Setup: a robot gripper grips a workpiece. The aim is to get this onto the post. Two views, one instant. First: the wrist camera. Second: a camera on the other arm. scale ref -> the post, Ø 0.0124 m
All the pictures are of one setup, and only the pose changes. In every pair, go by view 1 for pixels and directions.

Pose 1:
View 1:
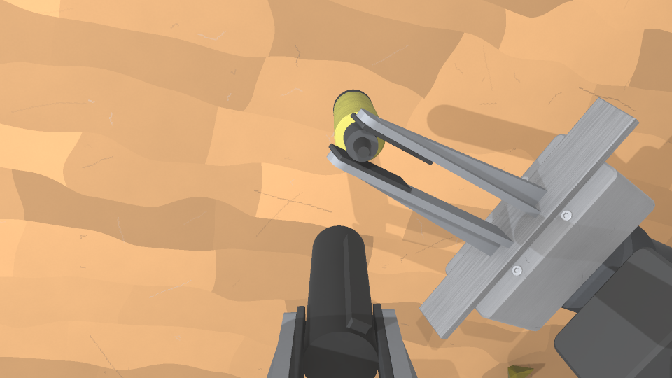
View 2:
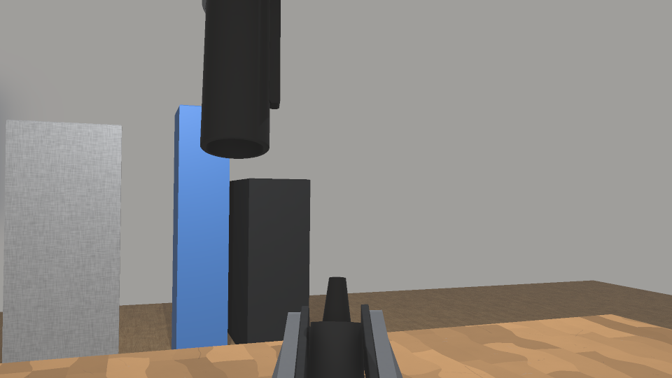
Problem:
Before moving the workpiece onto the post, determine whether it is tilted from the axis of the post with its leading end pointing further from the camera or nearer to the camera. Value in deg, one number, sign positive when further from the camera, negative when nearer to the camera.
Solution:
-3
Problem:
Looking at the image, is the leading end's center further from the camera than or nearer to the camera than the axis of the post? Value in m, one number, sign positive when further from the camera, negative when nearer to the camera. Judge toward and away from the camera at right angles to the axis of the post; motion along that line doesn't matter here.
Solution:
0.0214
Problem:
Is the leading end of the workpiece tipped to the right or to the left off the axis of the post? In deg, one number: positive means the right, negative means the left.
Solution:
1
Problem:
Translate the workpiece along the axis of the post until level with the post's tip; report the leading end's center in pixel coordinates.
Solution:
(337, 217)

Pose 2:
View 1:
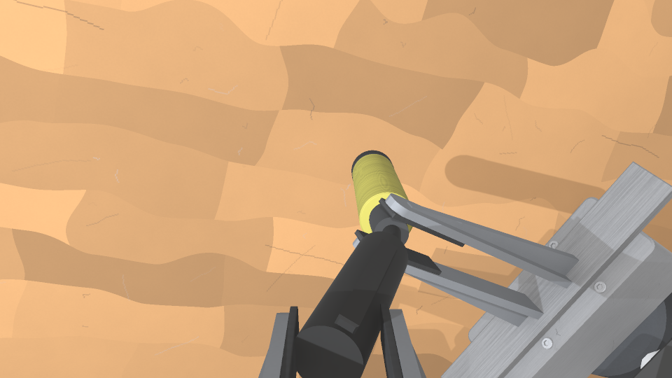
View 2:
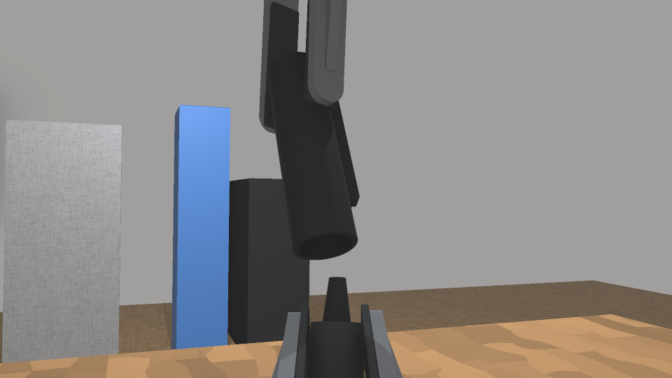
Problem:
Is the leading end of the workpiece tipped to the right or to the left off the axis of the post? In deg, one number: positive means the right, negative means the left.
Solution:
17
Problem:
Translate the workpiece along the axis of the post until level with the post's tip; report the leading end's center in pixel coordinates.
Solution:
(380, 246)

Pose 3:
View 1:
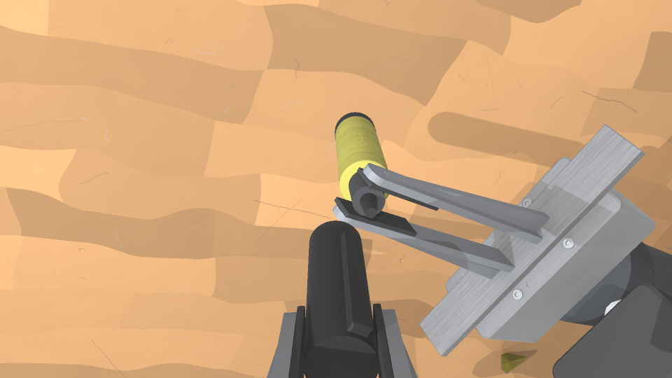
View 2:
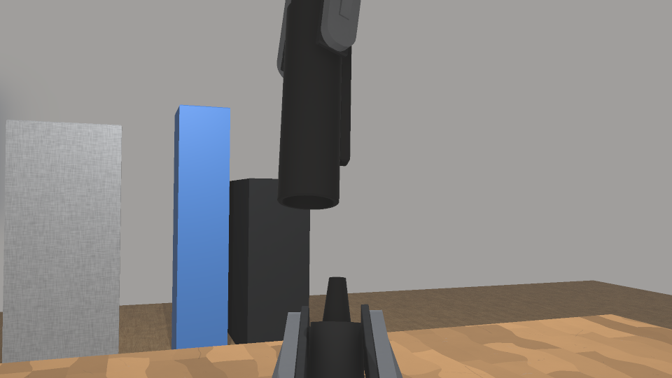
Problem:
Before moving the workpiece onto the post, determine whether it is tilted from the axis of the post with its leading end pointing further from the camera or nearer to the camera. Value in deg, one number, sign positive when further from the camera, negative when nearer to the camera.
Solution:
0
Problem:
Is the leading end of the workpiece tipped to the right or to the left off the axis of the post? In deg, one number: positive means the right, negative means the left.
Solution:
0
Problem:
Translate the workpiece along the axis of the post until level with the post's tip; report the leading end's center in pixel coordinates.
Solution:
(334, 215)

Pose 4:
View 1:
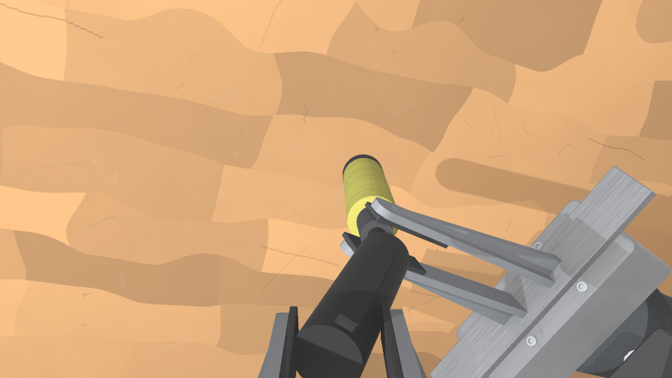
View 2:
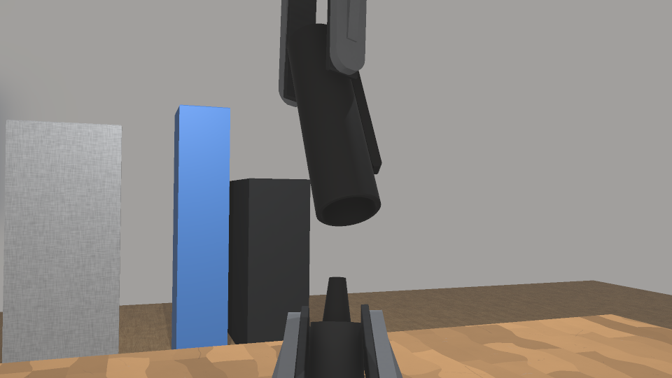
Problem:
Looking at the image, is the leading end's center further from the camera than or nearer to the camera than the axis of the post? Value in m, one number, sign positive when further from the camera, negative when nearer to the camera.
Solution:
-0.0029
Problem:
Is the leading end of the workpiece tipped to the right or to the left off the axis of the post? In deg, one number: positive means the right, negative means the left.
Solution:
17
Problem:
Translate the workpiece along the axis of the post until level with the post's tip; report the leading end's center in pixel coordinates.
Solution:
(379, 237)

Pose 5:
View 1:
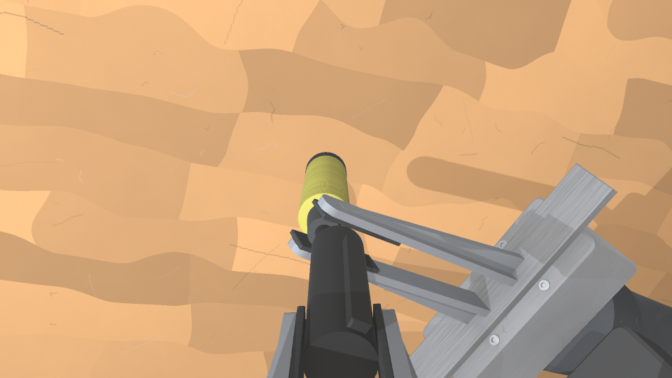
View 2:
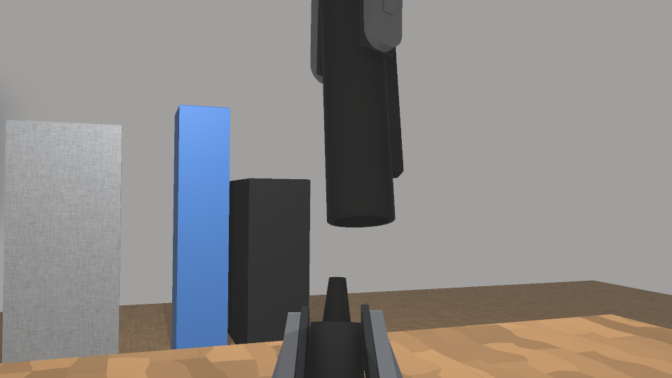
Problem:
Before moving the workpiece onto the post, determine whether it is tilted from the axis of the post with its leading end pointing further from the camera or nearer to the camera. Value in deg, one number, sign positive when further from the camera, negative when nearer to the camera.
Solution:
-4
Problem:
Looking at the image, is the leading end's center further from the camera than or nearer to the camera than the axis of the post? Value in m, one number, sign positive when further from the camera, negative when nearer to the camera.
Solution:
-0.0032
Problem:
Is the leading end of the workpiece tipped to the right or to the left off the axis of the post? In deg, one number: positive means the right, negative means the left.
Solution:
0
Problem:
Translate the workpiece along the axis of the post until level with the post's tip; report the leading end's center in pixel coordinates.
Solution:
(337, 234)
